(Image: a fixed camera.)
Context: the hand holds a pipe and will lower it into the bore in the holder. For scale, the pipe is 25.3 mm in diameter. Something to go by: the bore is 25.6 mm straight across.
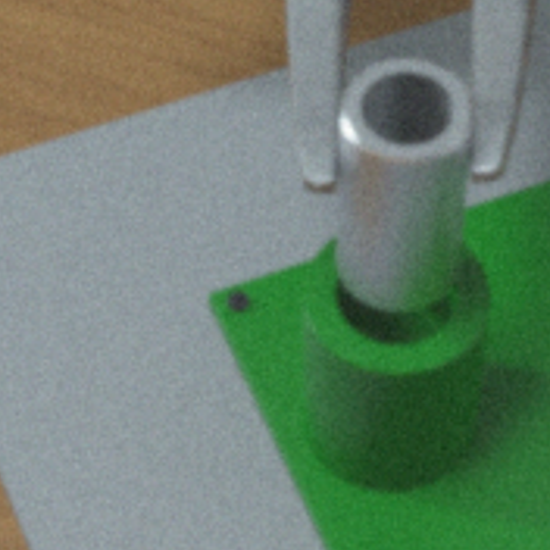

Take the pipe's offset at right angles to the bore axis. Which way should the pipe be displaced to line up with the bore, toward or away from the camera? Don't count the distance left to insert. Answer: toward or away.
toward
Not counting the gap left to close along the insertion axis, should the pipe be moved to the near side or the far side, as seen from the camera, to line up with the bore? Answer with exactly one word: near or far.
near
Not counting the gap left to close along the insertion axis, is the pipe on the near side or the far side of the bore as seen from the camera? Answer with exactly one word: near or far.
far
